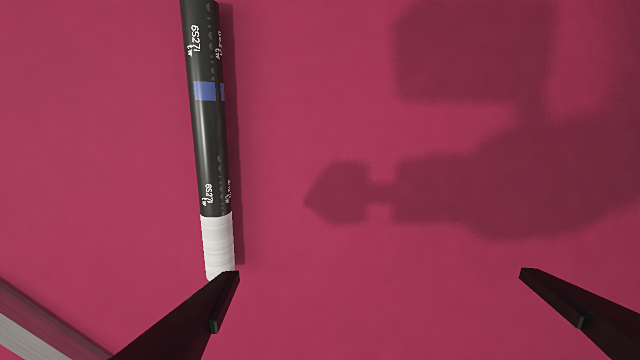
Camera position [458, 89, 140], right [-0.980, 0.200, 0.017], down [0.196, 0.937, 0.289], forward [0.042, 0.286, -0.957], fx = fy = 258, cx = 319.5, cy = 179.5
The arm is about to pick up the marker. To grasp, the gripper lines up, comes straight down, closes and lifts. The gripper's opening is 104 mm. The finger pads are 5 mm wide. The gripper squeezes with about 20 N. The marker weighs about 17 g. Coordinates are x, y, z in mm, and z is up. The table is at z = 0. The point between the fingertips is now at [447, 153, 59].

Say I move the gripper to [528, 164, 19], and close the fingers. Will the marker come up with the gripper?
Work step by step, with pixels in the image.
Open fingertips: [120, 271] and [312, 269]
Their height above the table: 19 mm
Way in: clear.
Between the pads: nothing. They close 3 mm short of it.
Answer: No

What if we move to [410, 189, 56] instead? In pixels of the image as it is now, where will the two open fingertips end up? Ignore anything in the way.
[352, 325] and [599, 322]

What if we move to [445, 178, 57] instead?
[262, 322] and [516, 319]
